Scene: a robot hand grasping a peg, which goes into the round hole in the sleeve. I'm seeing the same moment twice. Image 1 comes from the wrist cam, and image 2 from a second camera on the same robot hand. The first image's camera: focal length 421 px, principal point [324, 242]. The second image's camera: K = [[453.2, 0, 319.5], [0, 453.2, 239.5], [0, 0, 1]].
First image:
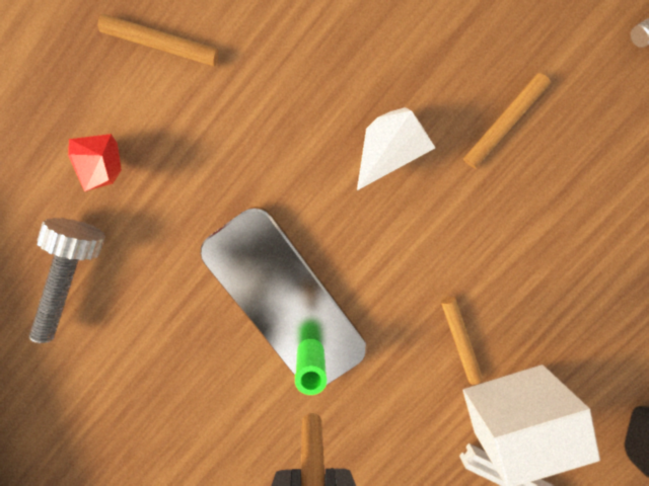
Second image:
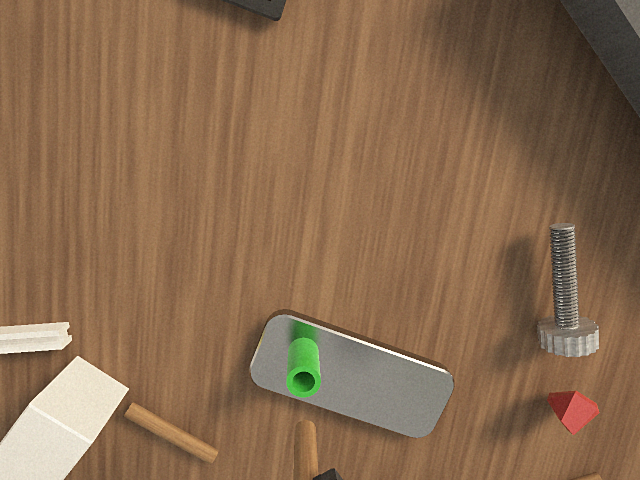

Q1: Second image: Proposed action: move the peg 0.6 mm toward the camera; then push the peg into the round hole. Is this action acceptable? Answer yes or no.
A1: Yes. It's already straight, so go ahead.
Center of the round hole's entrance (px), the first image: [311, 380]
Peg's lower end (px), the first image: [311, 421]
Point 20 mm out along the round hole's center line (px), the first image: [311, 417]
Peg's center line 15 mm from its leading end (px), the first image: [312, 459]
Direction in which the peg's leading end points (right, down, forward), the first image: [-0.04, -0.23, 0.97]
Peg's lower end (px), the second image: [305, 429]
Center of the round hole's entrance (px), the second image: [303, 381]
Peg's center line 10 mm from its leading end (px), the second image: [305, 455]
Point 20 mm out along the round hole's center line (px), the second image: [304, 421]
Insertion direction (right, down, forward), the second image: [-0.04, -0.23, 0.97]
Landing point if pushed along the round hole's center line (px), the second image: [304, 383]
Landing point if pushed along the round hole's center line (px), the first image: [311, 378]
